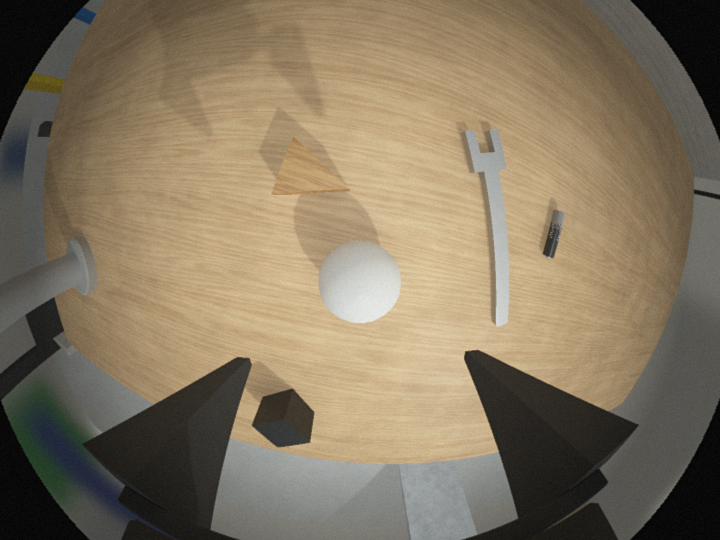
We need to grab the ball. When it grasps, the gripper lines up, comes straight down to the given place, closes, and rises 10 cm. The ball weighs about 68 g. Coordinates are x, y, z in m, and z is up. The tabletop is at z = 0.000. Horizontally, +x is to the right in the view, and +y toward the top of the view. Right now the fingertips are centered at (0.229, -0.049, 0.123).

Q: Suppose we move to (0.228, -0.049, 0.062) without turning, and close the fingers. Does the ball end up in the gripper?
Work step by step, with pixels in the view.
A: Open fingertips: (285, 300) and (424, 296)
Their height above the table: 0.062 m
Way in: clear.
Between the pads: nothing. They close 0.002 m short of it.
Answer: No

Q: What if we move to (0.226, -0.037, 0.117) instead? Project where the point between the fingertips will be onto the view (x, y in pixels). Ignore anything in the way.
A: (348, 328)

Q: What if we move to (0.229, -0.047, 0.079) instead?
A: (356, 308)
